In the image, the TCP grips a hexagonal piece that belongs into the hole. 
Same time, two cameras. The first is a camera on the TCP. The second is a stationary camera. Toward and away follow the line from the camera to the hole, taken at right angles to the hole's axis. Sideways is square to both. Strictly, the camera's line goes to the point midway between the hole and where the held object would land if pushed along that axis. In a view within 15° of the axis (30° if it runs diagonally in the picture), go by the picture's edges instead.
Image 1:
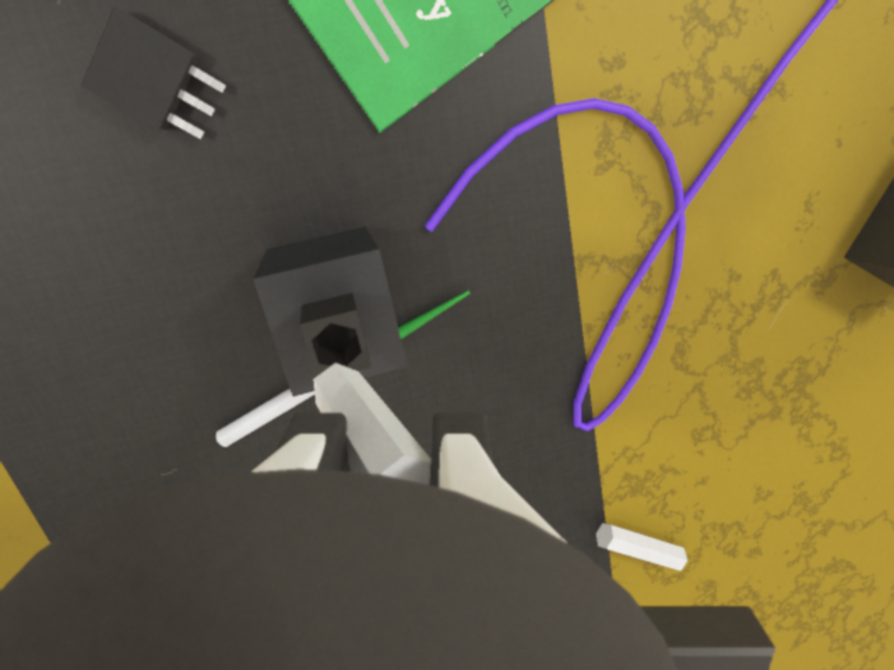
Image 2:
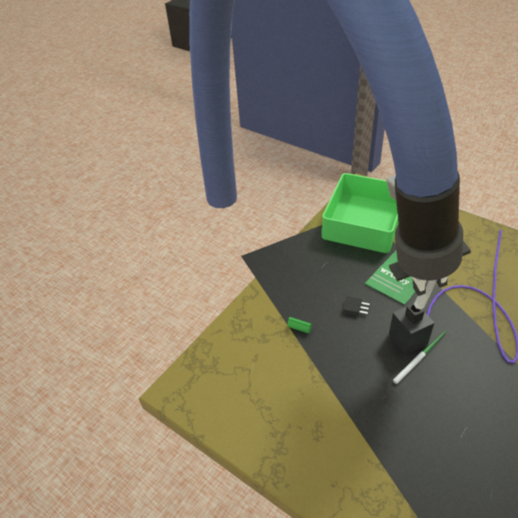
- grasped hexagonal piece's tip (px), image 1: [337, 387]
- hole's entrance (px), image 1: [337, 346]
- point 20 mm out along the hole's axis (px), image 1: [340, 375]
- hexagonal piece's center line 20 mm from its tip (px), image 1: [359, 419]
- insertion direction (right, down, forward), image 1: [-0.22, -0.32, 0.92]
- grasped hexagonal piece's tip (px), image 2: [419, 305]
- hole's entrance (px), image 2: [415, 308]
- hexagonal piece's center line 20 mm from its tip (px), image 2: [424, 294]
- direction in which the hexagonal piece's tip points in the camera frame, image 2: [-0.13, 0.76, 0.64]
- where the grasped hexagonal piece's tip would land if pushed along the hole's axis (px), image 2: [417, 312]
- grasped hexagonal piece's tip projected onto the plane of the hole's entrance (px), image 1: [335, 367]

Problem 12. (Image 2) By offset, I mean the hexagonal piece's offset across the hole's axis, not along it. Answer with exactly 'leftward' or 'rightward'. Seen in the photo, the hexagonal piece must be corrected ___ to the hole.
leftward

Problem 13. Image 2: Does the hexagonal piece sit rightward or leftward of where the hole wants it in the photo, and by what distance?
Rightward, 3.0 mm

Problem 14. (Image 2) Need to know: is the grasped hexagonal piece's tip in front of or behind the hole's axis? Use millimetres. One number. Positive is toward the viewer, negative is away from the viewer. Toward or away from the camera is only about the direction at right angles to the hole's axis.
+5.4

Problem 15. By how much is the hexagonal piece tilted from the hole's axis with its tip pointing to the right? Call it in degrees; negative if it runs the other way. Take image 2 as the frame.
-8

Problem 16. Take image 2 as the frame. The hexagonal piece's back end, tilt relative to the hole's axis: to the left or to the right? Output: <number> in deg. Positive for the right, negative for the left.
+8

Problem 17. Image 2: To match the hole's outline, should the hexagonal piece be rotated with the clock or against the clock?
against

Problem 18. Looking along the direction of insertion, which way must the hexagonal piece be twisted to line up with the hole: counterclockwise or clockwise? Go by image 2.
counterclockwise

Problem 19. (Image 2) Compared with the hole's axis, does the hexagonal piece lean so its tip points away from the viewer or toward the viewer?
toward

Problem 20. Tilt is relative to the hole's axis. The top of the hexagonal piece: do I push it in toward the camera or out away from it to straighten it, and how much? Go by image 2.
In toward the camera, 9 degrees
